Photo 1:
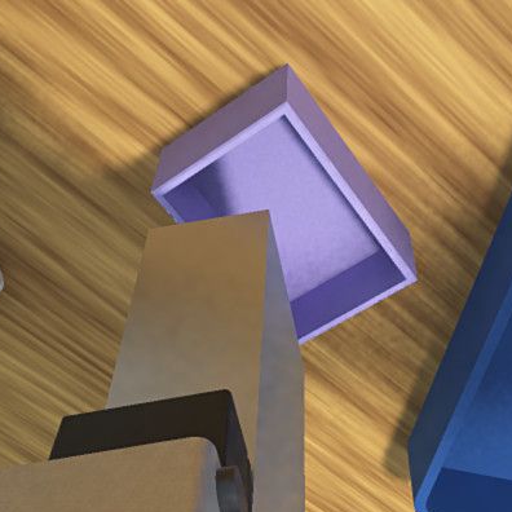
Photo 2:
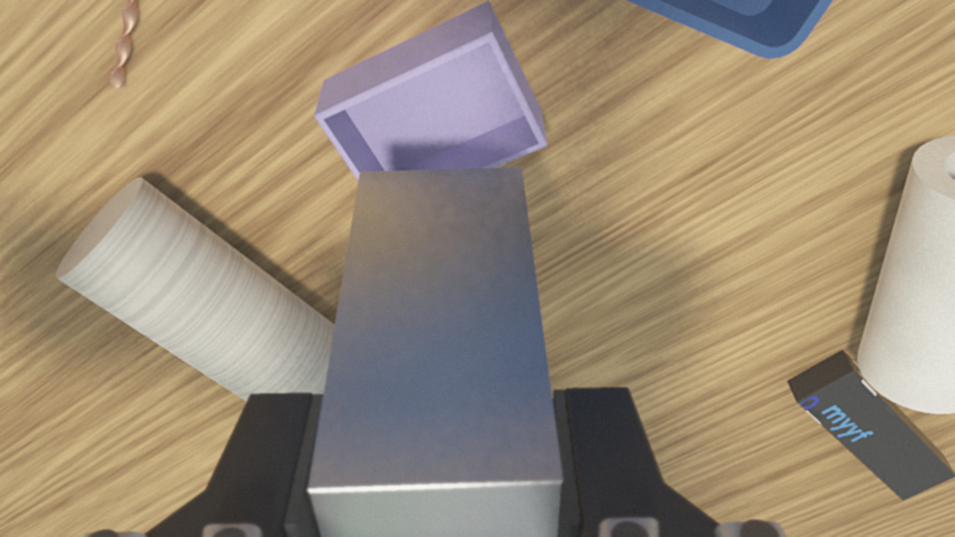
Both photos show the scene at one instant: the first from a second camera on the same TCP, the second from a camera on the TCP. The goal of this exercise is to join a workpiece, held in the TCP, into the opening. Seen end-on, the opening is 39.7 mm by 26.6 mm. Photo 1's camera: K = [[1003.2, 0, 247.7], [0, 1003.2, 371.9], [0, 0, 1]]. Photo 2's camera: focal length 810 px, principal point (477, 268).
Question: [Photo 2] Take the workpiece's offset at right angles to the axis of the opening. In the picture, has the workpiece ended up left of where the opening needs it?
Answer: No

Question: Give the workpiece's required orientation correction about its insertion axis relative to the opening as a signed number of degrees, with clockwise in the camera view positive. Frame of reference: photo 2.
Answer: -24°

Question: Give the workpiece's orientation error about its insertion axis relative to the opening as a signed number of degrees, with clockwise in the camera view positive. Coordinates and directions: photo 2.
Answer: 24°

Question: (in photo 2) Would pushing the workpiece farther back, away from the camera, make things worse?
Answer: Yes
